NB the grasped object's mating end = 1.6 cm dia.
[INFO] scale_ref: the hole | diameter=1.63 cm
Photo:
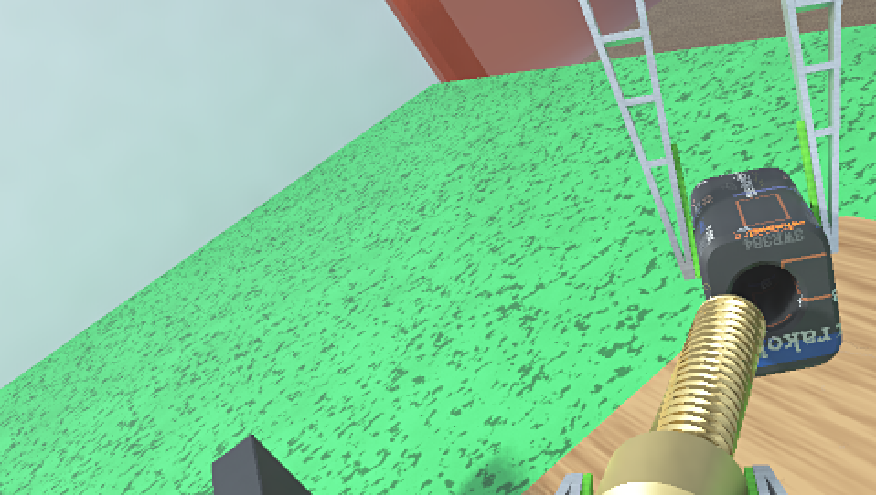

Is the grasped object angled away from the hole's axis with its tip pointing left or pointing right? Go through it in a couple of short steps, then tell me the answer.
Tip at (730,323)
50 mm back along its center line: (679,483)
If it were straight, that would be at (754,434)
The difference has a component of 87.5 px left
At about 5.95 px/mm, that's 87.5 / 5.95 = 14.7 mm
Its back end leans asin(14.7 / 50) = 17° that way, so its tip points right
So: Right
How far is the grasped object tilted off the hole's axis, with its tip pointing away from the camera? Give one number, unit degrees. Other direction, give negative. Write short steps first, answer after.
Tip at (730,323)
50 mm back along its center line: (679,483)
If it were straight, that would be at (754,434)
The difference has a component of 35.3 px away from the camera
At about 5.25 px/mm, that's 35.3 / 5.25 = 6.7 mm
Its back end leans asin(6.7 / 50) = 8° that way, so its tip points toward the camera
So: -8
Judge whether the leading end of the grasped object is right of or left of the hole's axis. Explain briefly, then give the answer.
Tip at (730,323), hole at (766,300)
Gap along the axis ≈ 7.9 mm
Pushed straight in, it lands at (728,310)
Its miss has a component of 39.6 px left
Scale that way ≈ 4.5 px/mm
Offset = 39.6 / 4.5 = 8.8 mm
So: Left
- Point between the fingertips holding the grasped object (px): (668,482)
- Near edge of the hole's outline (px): (757,267)
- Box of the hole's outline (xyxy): [729, 266, 802, 334]
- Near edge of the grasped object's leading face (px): (721,295)
